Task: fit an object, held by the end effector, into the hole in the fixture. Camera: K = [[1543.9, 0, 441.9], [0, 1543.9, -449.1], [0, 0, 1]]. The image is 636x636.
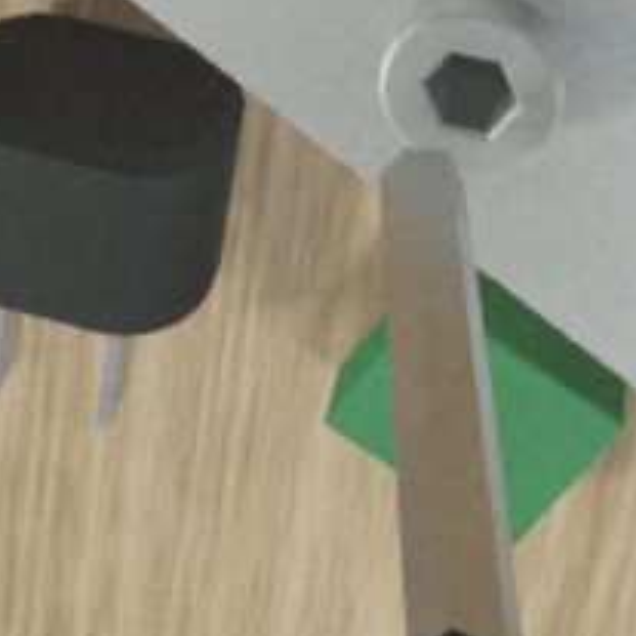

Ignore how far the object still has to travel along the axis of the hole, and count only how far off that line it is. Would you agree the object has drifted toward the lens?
No

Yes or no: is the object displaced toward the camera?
No

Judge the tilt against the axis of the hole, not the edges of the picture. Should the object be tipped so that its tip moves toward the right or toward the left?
Its tip should move toward the right.

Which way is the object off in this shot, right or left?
It's off to the left.

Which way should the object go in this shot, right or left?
It should go right.

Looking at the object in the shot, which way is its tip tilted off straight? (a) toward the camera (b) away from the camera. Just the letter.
a

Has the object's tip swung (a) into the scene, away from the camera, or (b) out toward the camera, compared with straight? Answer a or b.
b
